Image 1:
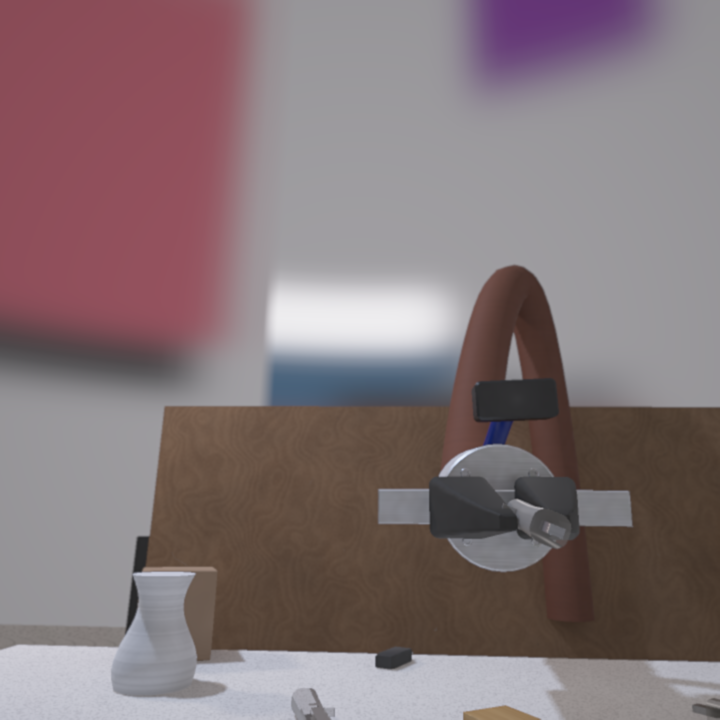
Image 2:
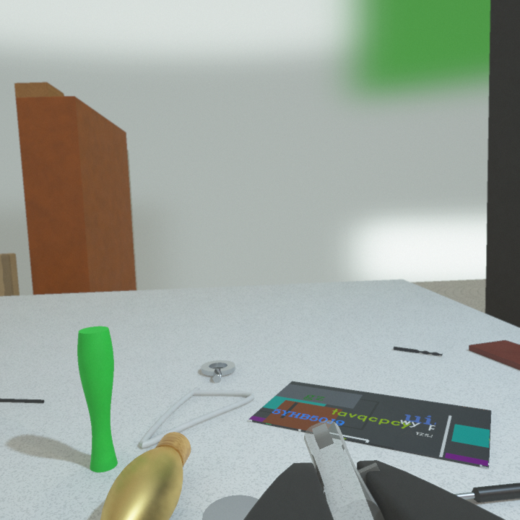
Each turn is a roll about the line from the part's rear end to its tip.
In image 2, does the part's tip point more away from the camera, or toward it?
Away
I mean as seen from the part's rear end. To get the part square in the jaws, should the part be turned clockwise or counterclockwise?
Clockwise
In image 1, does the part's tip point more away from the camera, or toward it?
Toward
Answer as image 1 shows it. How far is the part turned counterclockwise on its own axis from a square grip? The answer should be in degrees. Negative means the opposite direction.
-22
